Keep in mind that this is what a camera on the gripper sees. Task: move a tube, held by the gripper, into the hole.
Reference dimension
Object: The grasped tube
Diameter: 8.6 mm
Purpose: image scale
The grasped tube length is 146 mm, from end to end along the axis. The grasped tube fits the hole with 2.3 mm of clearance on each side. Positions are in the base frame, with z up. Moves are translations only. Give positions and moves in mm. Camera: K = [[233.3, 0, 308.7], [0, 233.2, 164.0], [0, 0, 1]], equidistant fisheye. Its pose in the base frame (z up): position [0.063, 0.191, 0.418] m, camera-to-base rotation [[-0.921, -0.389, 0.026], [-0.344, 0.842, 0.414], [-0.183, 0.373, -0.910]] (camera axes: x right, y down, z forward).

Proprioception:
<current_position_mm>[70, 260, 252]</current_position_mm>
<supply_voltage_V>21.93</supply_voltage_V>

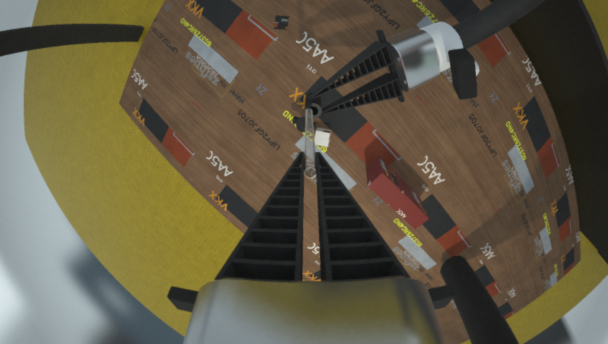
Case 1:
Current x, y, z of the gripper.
[70, 260, 252]
